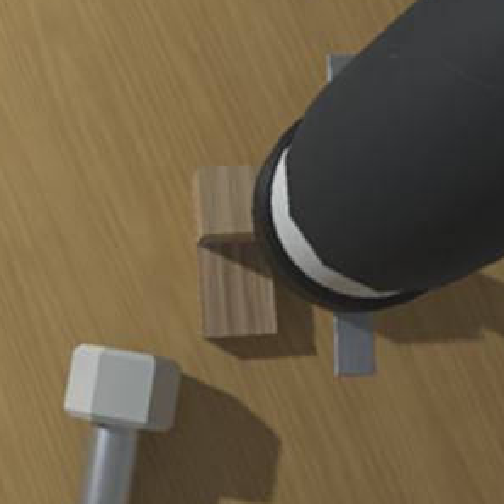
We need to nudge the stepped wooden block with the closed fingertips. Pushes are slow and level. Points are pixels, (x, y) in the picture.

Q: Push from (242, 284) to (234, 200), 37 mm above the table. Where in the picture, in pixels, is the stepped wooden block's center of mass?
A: (234, 227)

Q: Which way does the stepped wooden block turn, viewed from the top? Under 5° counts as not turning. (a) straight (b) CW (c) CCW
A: a
